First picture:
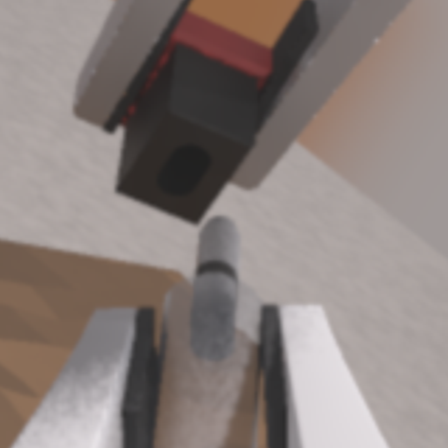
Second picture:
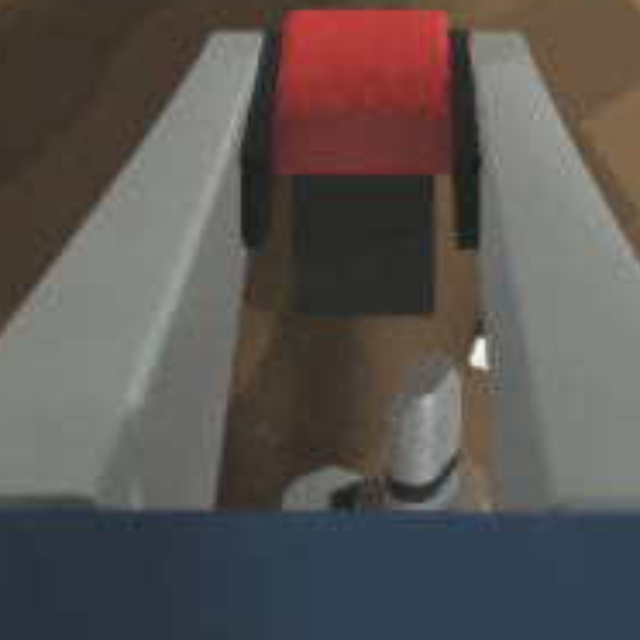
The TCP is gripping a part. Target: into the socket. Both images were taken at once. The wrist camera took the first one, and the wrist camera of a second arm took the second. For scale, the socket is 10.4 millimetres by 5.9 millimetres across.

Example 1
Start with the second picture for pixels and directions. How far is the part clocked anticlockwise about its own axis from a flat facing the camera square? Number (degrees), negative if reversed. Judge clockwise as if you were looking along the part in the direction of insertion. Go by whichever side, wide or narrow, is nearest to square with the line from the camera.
27

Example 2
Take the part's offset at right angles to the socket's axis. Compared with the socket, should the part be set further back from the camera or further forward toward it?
Further back

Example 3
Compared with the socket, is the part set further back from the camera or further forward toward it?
Further forward

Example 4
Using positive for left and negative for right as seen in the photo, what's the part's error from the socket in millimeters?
-5.9 mm

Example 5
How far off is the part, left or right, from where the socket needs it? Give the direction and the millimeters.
5.9 mm right

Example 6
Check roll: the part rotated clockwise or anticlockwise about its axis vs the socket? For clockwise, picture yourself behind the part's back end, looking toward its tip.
Anticlockwise

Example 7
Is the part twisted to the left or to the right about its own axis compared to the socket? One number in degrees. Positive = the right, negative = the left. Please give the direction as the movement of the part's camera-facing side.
-29
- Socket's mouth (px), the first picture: (183, 170)
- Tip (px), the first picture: (221, 236)
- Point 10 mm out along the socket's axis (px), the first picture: (178, 218)
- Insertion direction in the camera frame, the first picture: [0.05, -0.59, 0.80]
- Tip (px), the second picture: (425, 373)
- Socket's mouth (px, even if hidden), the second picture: (366, 264)
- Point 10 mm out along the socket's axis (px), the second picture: (368, 348)
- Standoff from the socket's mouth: 12.0 mm
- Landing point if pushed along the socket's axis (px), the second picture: (425, 273)
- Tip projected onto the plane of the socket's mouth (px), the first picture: (224, 179)

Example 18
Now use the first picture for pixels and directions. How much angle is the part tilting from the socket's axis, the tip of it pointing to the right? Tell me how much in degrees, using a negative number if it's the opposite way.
1

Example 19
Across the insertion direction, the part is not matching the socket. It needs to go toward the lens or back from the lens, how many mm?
Toward the lens, 1.0 mm.
